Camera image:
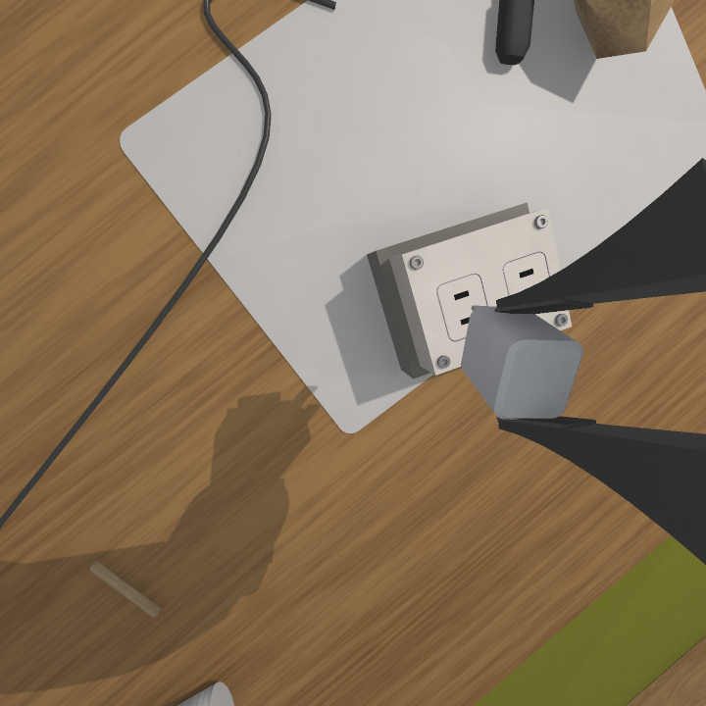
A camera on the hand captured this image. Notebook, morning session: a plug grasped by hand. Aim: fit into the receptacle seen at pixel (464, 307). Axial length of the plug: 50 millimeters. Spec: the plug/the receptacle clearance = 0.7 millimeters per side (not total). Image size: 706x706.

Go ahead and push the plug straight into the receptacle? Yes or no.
No. Swing the plug's rear end 15 degrees up in the image, pivoting on its tip. Twist it 19 degrees counterclockwise, as seen from its rear end. Move the plug 5.6 mm up in the image and 12.2 mm away from the camera. Then push it straight in.
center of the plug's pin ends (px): (476, 322)
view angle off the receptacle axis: 25 degrees
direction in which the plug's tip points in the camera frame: [-0.08, -0.41, 0.91]
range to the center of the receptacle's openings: 20.6 cm
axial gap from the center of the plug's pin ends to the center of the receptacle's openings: 38.9 mm
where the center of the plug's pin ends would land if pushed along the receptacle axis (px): (439, 315)
